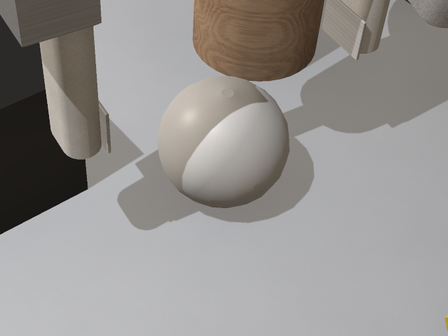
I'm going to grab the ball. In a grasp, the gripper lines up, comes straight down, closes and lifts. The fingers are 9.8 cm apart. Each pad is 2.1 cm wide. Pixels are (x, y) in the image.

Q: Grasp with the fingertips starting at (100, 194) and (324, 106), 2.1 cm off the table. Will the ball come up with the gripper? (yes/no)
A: yes
